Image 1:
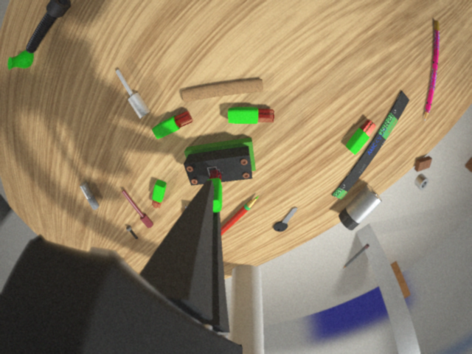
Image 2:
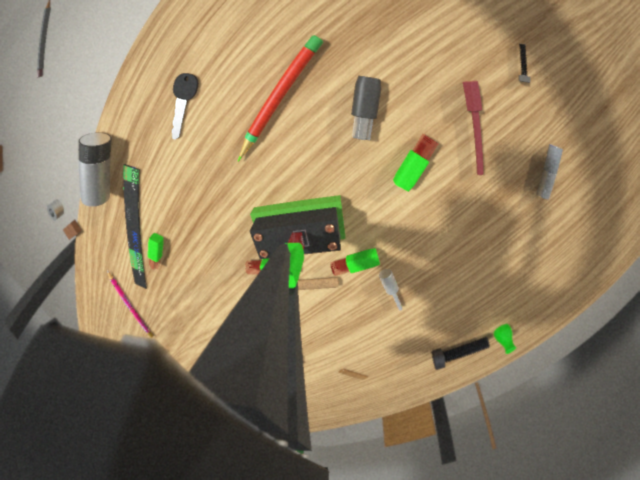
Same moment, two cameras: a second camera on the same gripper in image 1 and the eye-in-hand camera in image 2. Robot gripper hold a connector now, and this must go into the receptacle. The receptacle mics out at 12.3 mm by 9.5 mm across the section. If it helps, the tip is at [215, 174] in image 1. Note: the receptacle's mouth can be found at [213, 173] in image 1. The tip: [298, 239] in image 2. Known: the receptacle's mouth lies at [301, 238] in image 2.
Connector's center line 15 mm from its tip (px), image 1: [214, 184]
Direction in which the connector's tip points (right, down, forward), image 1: [-0.07, -0.59, 0.80]
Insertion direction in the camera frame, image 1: [0.02, -0.57, 0.82]
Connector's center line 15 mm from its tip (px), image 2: [294, 251]
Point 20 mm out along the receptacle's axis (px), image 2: [298, 256]
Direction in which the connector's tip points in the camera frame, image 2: [0.10, -0.54, 0.83]
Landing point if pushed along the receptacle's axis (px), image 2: [298, 237]
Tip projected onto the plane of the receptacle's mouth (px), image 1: [215, 173]
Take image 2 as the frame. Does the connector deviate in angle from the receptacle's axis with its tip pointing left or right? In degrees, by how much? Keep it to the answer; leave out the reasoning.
Right, 5°
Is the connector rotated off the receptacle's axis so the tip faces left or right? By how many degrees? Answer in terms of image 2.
Right, 5°
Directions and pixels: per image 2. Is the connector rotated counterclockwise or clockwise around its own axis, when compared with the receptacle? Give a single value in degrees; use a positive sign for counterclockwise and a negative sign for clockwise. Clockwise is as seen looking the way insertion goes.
-1
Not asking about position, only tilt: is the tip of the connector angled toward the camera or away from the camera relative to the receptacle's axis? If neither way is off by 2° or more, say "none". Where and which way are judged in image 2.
none
